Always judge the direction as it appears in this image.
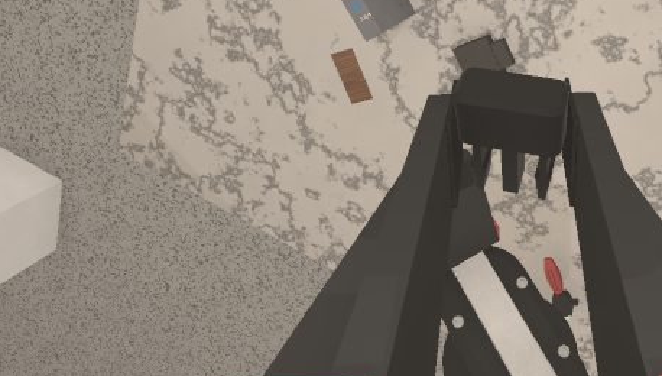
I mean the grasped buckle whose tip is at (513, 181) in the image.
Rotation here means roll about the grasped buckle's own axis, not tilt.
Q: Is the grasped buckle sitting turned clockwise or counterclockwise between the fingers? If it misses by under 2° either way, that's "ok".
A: Clockwise
